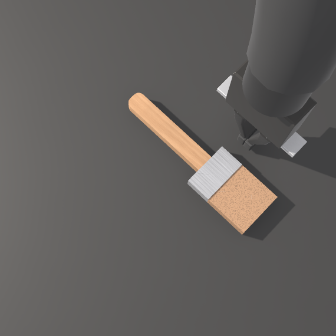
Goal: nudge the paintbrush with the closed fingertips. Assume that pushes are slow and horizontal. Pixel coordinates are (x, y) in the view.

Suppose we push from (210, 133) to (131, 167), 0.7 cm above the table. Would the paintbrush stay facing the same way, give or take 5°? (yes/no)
no

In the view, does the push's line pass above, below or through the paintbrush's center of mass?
Above it

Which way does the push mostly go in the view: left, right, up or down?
left
